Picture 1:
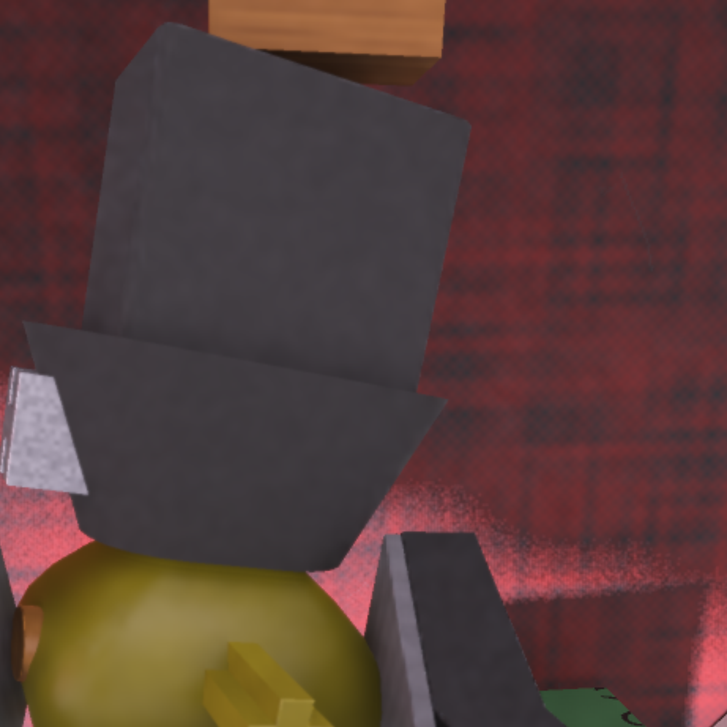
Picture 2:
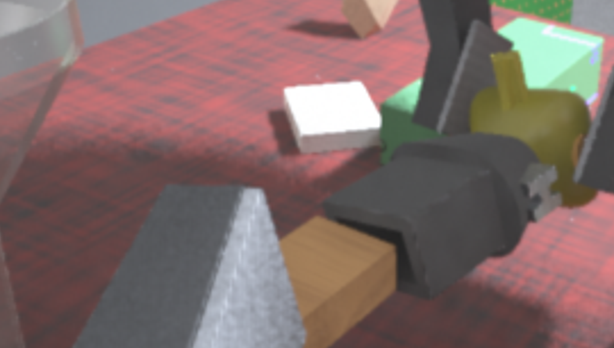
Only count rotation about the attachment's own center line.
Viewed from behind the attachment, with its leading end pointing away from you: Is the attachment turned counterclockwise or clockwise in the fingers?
Clockwise
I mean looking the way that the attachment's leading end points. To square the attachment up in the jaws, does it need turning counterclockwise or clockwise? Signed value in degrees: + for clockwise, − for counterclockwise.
-18
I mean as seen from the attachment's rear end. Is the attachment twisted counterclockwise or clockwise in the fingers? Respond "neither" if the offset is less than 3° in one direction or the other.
Clockwise
